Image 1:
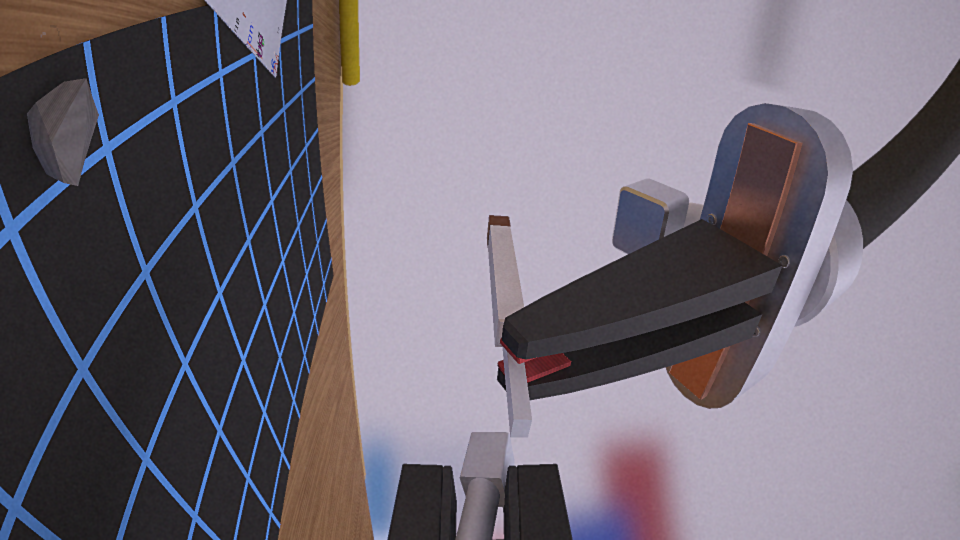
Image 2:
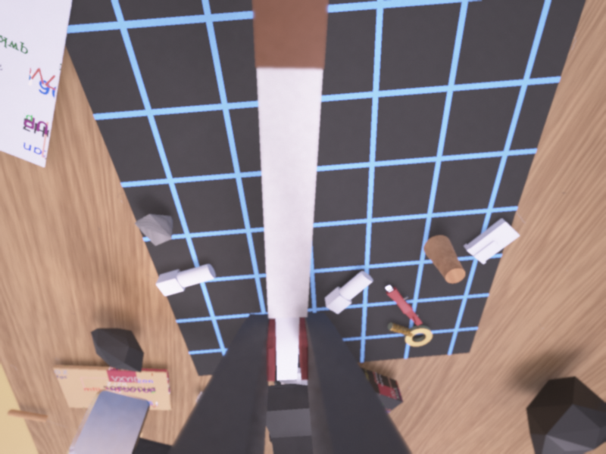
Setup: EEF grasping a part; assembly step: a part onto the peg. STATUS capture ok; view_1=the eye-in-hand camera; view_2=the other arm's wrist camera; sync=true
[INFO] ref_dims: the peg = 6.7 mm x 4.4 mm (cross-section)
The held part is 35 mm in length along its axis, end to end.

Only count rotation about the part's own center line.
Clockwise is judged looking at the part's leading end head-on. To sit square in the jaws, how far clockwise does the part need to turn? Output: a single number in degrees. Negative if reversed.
-9
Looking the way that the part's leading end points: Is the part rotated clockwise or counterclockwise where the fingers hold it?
counterclockwise
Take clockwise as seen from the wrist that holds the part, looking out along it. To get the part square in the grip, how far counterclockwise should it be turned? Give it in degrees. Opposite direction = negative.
-9
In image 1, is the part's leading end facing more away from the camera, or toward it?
away
